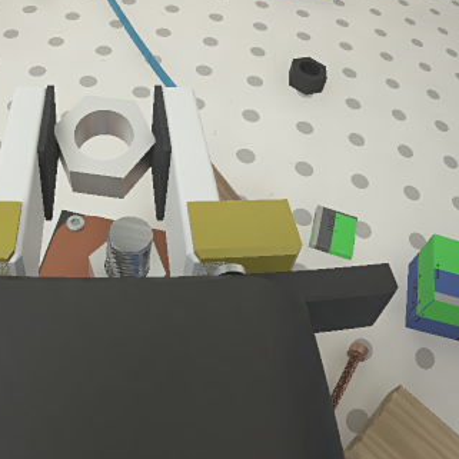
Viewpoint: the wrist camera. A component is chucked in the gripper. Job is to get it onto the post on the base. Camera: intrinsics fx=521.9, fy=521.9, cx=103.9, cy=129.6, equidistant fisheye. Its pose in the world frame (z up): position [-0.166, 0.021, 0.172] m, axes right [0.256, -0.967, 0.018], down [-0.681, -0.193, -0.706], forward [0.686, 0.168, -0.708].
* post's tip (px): (130, 233)
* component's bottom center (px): (104, 158)
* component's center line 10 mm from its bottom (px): (103, 134)
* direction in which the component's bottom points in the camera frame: [0.02, 0.54, 0.84]
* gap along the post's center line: 22.9 mm
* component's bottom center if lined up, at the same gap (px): (136, 176)
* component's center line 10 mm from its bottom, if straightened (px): (105, 126)
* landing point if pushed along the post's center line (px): (103, 216)
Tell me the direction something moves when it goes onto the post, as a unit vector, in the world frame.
[0.00, 0.00, -1.00]
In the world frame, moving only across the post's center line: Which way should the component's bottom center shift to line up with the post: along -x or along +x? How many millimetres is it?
-x, 3.3 mm
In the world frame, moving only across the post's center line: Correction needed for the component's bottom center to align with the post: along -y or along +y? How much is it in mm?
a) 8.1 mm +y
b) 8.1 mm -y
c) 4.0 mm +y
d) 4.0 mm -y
b
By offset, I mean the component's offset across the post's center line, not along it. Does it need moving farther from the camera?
No.
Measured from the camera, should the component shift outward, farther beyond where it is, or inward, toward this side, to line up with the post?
Inward
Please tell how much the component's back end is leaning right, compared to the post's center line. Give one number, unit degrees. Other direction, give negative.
-1
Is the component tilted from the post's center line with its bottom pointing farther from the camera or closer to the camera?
farther
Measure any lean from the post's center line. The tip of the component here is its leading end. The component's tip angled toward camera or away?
away
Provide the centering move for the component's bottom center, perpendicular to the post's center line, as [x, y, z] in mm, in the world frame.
[-3.3, -8.1, 0.0]
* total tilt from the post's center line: 12°
